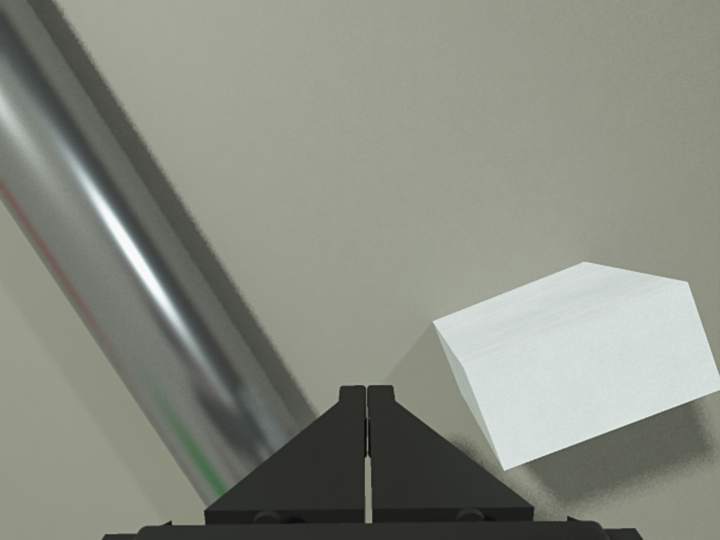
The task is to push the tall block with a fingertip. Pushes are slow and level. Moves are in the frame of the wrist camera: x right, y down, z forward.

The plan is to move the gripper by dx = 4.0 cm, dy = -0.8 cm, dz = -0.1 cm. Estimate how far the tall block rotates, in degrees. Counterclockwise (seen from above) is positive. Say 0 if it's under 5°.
0

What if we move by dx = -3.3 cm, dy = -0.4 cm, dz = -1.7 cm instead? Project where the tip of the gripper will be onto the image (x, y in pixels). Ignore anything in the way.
(244, 404)

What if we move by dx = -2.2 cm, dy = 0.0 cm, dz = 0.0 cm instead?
(293, 403)

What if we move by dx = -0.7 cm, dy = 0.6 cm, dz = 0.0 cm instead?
(344, 423)

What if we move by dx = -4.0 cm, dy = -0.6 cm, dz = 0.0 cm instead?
(231, 384)
